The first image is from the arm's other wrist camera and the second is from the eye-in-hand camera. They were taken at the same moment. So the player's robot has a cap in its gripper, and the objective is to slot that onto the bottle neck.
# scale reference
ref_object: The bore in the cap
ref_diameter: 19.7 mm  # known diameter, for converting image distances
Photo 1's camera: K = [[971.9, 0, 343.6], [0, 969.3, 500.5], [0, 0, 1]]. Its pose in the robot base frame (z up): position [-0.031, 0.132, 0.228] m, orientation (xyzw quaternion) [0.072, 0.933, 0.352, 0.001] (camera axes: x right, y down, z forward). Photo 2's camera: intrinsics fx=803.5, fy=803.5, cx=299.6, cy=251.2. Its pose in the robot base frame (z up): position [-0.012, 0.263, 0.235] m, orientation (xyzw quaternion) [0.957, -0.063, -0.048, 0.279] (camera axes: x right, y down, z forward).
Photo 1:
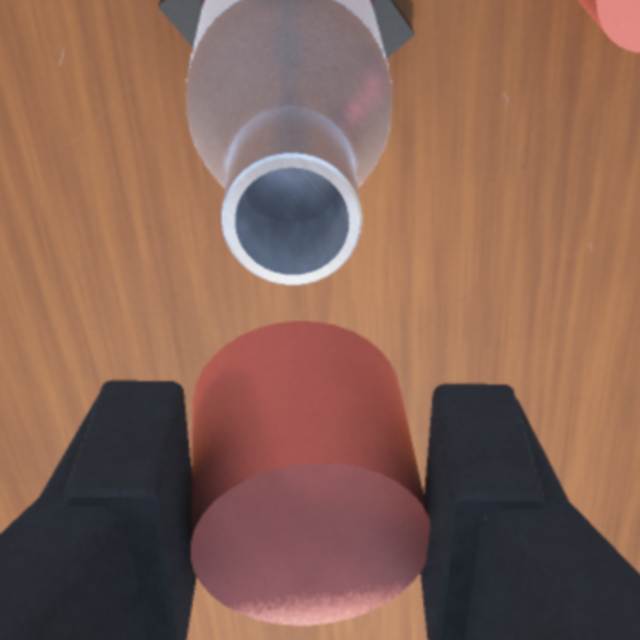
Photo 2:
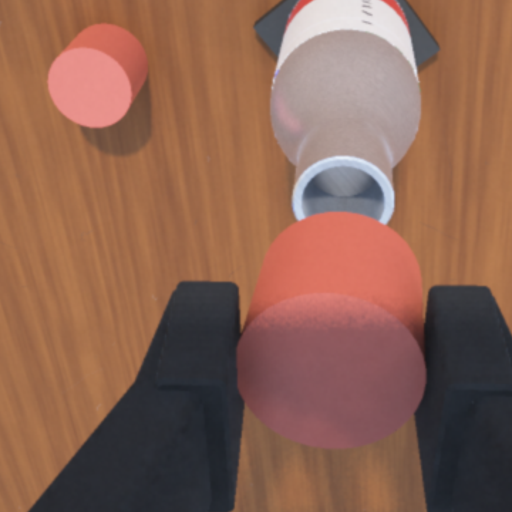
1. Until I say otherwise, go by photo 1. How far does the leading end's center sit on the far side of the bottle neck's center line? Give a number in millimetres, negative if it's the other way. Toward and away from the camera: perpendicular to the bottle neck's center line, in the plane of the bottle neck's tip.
5.9

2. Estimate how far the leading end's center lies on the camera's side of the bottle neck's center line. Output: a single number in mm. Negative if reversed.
-5.9

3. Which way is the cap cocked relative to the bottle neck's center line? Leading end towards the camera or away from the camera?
towards

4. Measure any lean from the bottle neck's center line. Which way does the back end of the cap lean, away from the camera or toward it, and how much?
Away from the camera, 4 degrees.

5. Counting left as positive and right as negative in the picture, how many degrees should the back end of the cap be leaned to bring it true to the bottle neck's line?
3°

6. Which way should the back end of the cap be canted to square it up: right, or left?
It should be canted left.
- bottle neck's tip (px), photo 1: [292, 223]
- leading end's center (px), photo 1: [297, 405]
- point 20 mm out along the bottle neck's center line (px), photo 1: [293, 296]
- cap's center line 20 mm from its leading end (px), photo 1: [310, 534]
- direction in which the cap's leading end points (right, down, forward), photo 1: [-0.10, -0.71, 0.70]
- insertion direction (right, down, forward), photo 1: [-0.05, -0.66, 0.75]
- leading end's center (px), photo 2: [340, 283]
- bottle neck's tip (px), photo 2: [342, 203]
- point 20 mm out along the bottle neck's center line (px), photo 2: [341, 262]
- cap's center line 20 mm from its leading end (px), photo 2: [330, 364]
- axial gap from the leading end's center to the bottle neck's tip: 34.6 mm
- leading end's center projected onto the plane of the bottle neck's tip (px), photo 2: [343, 175]
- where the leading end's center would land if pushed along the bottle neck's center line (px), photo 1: [294, 262]
